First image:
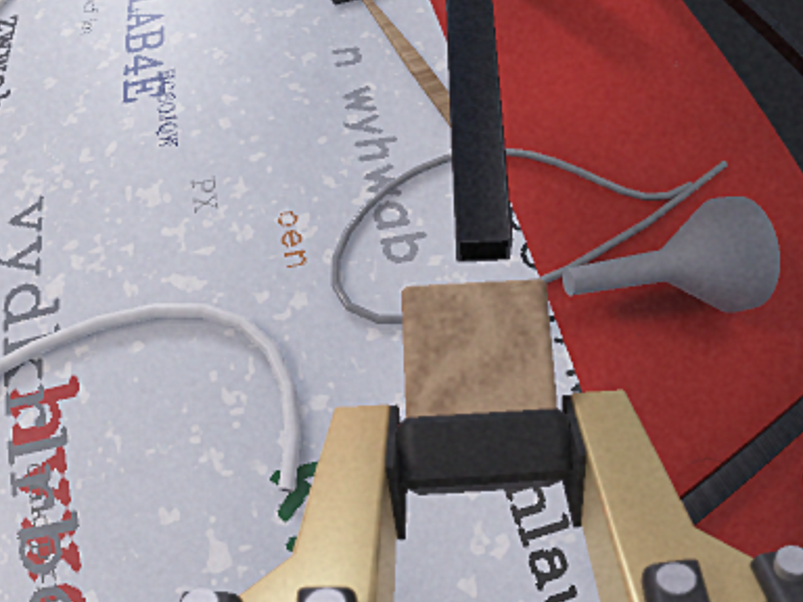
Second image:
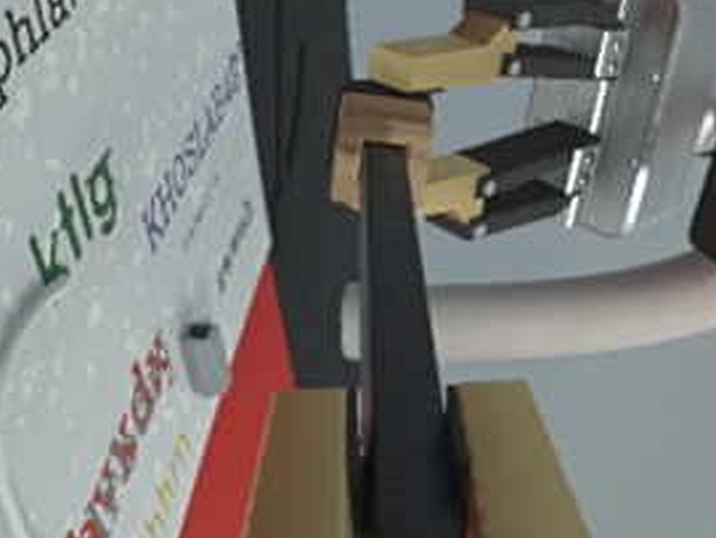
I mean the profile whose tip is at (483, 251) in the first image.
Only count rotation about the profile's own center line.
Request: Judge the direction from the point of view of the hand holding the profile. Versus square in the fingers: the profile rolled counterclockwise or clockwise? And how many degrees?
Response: Clockwise, 10°

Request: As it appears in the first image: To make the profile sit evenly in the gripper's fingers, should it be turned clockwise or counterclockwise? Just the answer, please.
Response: Clockwise

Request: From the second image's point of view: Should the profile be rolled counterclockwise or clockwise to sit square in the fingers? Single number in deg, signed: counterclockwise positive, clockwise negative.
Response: +10

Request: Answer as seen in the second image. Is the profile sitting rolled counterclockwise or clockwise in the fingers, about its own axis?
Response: Clockwise
